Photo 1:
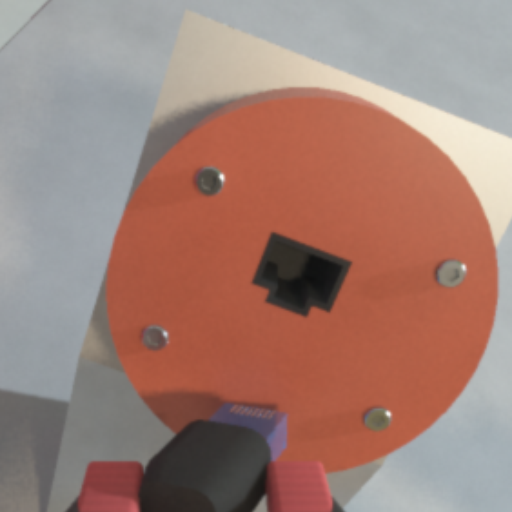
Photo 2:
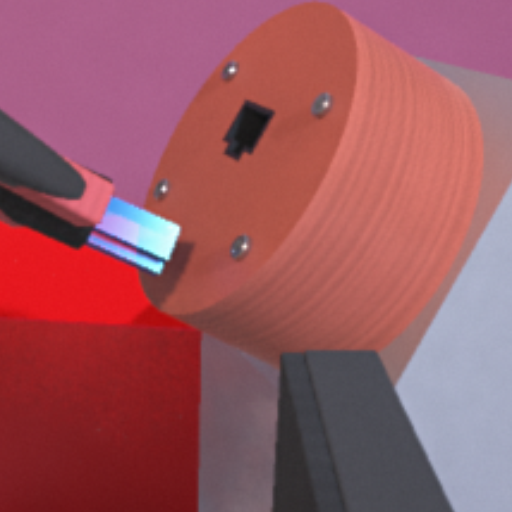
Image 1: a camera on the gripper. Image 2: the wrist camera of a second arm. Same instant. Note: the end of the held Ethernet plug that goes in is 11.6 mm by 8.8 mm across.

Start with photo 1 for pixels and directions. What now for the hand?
Tilt the held Ethernet plug's rear end 18° right, pivoting on its tip. Turn it 20° clockwise, as seen from its rear end. Move the held Ethernet plug 8 mm right and 27 mm towards the camera. Then push it straight in.
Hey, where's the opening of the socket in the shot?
(301, 272)
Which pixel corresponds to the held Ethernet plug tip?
(255, 424)
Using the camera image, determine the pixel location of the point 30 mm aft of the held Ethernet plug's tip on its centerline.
(189, 501)
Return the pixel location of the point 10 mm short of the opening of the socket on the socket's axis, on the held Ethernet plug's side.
(303, 289)
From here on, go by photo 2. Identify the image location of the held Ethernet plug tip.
(168, 248)
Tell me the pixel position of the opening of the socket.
(248, 126)
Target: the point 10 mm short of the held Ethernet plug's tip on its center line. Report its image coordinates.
(120, 226)
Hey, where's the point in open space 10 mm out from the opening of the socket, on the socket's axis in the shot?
(206, 102)
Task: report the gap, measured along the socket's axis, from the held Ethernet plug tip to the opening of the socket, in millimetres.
3 mm
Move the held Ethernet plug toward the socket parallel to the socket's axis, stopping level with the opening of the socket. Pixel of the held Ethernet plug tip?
(181, 255)
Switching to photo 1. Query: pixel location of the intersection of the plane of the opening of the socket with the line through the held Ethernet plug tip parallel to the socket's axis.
(256, 417)
